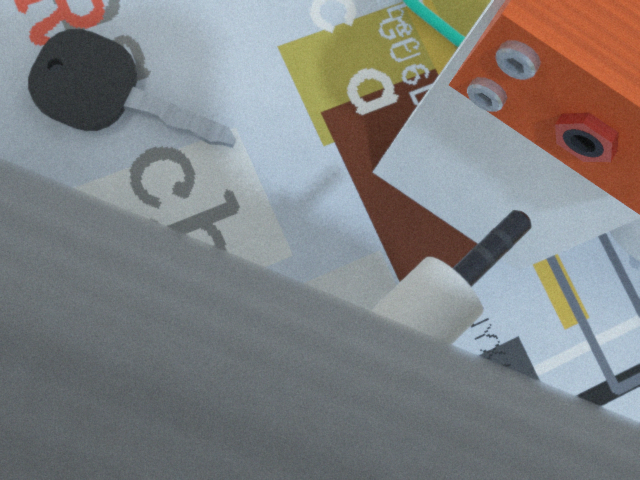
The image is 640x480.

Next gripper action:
Swing the held connector's rear end 13 degrees to the right, pivoting on its tip. Move the held connector 1.8 mm to the right and 3.4 mm further from the camera. Then push it straight in.
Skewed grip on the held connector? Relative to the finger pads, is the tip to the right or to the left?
Right
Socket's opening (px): (583, 143)
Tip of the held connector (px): (523, 217)
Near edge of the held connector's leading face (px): (525, 213)
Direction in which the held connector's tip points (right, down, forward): [0.72, -0.65, 0.23]
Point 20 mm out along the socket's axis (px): (516, 255)
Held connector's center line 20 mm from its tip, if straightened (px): (449, 340)
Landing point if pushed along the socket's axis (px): (578, 126)
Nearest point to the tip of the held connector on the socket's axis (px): (530, 232)
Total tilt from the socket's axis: 13 degrees
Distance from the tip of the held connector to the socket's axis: 3.8 mm
